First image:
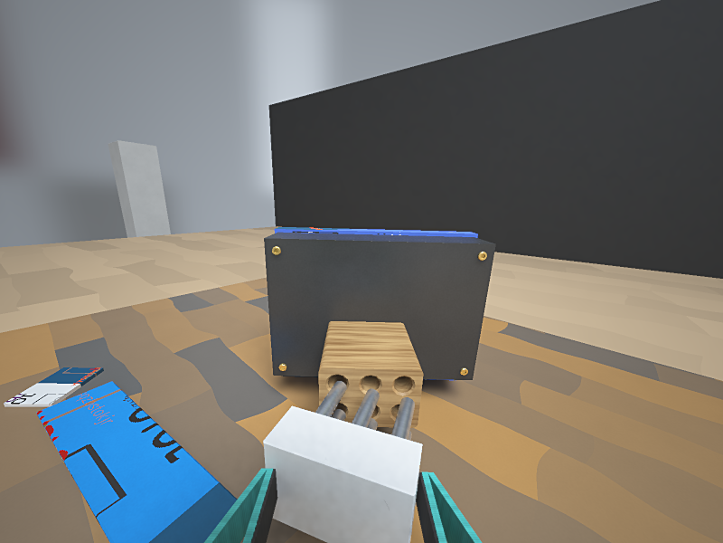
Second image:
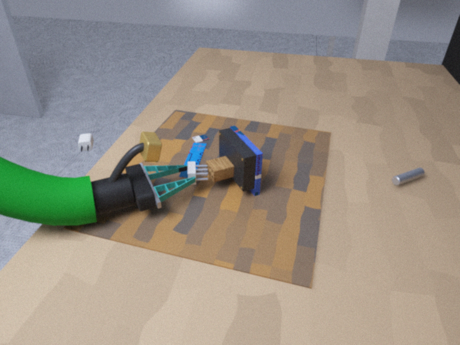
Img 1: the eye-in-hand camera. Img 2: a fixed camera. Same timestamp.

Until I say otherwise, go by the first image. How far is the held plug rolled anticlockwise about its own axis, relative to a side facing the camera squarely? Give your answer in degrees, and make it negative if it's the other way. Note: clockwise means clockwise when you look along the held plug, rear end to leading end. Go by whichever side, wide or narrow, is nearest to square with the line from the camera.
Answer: +15.7
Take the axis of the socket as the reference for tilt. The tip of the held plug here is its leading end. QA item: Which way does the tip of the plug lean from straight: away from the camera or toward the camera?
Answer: The tip leans 3.3° away from the camera.
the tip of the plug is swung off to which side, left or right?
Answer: right
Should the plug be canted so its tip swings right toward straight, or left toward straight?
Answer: Left
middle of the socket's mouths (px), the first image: [369, 398]
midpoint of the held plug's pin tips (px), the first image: [372, 409]
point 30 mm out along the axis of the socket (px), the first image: [375, 476]
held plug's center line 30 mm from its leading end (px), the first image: [339, 487]
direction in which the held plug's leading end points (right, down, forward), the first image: [0.33, -0.25, 0.91]
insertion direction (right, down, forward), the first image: [0.00, -0.29, 0.96]
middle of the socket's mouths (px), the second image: [209, 171]
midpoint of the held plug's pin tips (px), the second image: [207, 172]
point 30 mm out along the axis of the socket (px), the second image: [194, 175]
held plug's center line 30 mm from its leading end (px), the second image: [190, 173]
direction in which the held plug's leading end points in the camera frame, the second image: [0.99, -0.04, 0.11]
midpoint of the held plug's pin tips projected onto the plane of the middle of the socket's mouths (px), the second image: [210, 171]
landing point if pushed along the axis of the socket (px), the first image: [371, 399]
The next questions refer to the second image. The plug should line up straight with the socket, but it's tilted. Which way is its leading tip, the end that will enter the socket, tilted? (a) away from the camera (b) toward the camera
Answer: b
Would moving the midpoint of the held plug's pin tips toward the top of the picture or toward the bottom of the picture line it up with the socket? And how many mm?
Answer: up, 1 mm
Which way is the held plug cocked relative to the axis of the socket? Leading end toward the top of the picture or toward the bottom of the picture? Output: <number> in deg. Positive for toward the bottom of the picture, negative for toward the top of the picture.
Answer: +12.6
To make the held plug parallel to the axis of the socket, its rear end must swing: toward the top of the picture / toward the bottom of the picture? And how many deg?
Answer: down, 12.6°
